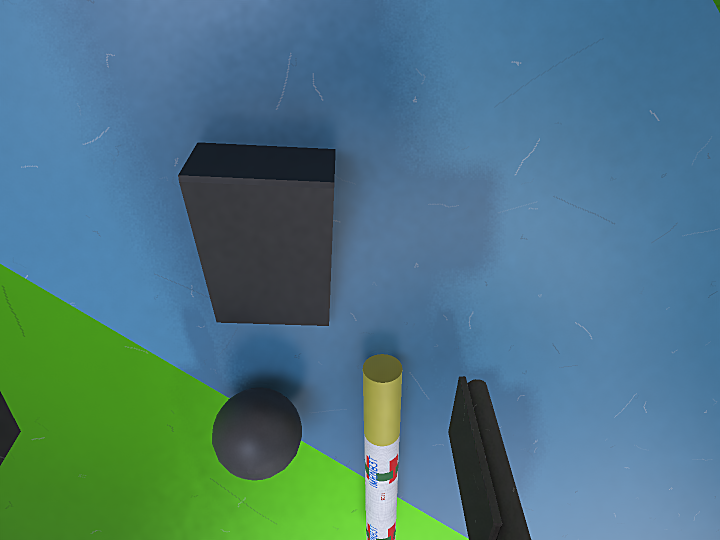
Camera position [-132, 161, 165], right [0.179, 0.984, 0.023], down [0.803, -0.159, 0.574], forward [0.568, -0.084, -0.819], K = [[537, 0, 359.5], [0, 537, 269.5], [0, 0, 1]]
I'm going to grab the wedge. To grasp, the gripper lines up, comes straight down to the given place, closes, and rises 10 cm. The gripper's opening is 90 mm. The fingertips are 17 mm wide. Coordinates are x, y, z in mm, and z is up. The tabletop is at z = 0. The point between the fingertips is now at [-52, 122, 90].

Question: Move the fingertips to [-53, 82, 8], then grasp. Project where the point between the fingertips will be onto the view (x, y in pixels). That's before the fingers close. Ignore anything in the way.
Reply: [160, 227]

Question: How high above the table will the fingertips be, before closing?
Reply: 8 mm

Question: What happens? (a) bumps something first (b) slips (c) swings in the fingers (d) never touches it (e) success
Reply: a

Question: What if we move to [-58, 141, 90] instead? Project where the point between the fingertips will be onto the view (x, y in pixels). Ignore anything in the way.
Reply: [317, 371]

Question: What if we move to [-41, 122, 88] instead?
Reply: [250, 429]

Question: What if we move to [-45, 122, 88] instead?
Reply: [245, 419]

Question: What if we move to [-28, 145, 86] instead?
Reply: [365, 444]

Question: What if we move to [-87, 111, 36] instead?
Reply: [185, 151]

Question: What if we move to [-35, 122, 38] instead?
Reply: [280, 305]
